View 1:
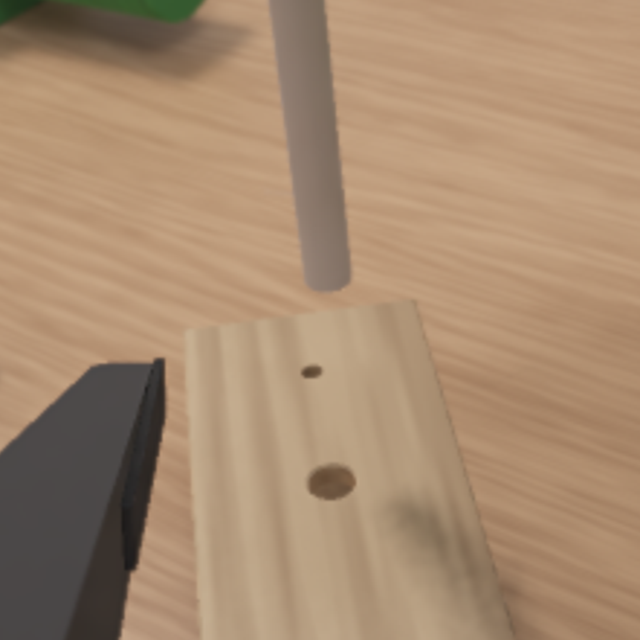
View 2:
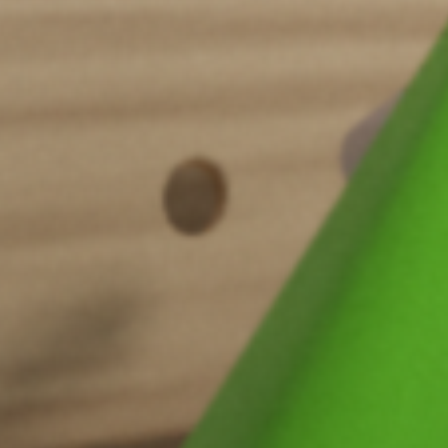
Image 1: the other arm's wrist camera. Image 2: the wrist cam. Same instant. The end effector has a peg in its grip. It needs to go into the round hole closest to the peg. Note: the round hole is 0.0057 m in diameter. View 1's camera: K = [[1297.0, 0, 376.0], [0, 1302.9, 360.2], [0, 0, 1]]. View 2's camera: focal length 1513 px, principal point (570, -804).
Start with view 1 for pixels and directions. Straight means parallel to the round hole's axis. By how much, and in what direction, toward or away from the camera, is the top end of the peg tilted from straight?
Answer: 3° toward the camera
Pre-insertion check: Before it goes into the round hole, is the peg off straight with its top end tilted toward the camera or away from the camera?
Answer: Its top end is tilted 3° toward the camera.
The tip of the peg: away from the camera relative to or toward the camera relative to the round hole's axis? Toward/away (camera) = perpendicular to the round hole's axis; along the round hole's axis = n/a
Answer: away
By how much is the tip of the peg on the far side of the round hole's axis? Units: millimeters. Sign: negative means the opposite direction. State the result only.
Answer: 6
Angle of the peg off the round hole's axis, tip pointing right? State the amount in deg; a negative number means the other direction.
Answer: 1
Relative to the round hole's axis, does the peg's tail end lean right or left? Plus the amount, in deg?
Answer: left, 1 degree
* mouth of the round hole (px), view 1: (331, 481)
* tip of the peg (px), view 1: (328, 280)
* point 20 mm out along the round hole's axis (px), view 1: (317, 346)
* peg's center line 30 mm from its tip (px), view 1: (299, 29)
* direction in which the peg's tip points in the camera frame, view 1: [0.07, 0.76, 0.65]
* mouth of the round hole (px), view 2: (195, 196)
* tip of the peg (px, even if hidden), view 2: (370, 158)
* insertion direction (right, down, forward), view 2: [-0.48, 0.62, 0.62]
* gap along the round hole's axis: 24 mm
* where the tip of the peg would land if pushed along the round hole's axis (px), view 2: (261, 221)
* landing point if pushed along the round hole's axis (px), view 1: (344, 445)
